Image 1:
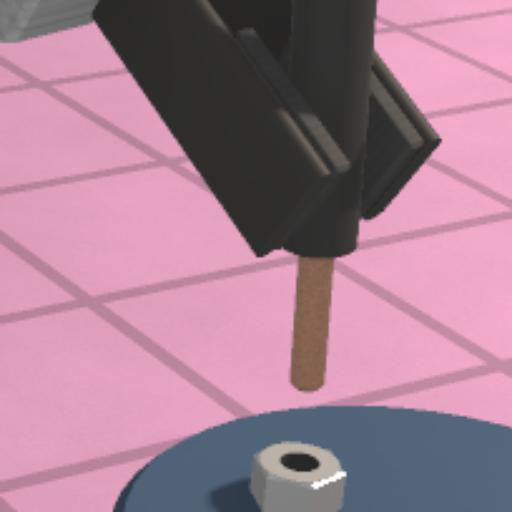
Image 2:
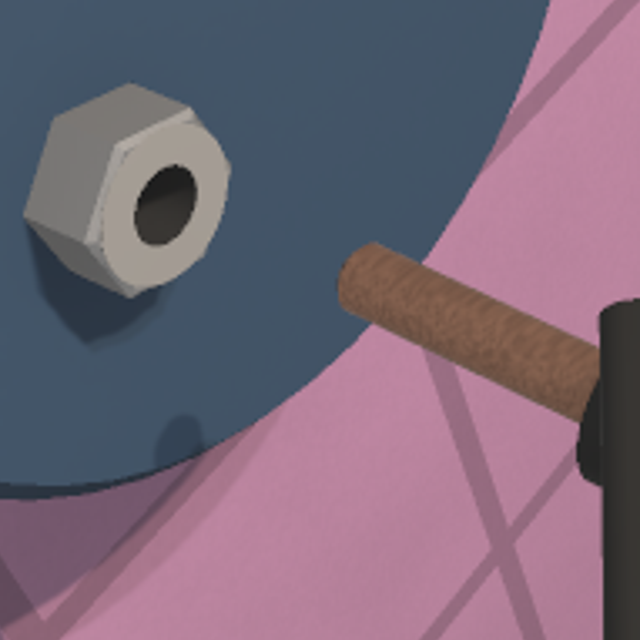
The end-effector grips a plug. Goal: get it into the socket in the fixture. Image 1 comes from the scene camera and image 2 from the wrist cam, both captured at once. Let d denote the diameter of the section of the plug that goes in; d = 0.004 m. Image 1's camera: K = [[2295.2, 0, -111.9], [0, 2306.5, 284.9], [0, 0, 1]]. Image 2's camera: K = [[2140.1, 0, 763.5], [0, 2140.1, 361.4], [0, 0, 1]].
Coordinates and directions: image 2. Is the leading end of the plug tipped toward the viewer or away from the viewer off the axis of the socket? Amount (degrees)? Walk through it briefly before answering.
If it were straight, the plug would be seen about 56° from end-on
It's seen about 57° from end-on
Its back end leans 57 - 56 = 1° away from the viewer, so its leading end points toward the viewer
Answer: 1° toward
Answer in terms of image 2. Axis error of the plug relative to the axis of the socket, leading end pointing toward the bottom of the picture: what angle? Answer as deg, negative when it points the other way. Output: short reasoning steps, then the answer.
Leading end at [354, 273]
10 mm back along its center line: [502, 344]
If it were straight, that would be at [502, 337]
The difference has a component of 6.3 px toward the bottom of the picture
At about 19.24 px/mm, that's 6.3 / 19.24 = 0.3 mm
Its back end leans asin(0.3 / 10) = 2° that way, so its leading end points toward the top of the picture
Answer: -2
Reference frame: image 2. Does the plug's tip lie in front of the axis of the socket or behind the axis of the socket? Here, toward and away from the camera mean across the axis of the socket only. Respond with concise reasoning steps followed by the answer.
Image 2: leading end at [354, 273], socket at [165, 205]
Image 1: leading end at [306, 386], socket at [299, 462]
Let g be the gap along the axis, d the offset away from image 2's camera, and s the offset downward in image 2
s ≈ -0.7 mm
In image 2 it looks 10.3 mm out along the axis: 0.77 g + 0.63 d = 10.3
In image 1 it looks 8.7 mm out along the axis: 0.88 g - 0.45 d + 0.16 s = 8.7
Solving: g = 11.3 mm, d = 2.5 mm
Answer: Behind
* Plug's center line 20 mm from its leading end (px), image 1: [318, 226]
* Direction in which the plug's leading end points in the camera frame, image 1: [0.01, 0.91, 0.42]
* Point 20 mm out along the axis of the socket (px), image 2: [454, 331]
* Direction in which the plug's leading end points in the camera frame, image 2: [-0.84, -0.38, 0.38]
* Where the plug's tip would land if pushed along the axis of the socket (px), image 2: [198, 206]
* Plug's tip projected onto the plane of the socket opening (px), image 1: [296, 472]
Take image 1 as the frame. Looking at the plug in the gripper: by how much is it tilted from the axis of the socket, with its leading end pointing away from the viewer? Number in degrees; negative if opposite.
1
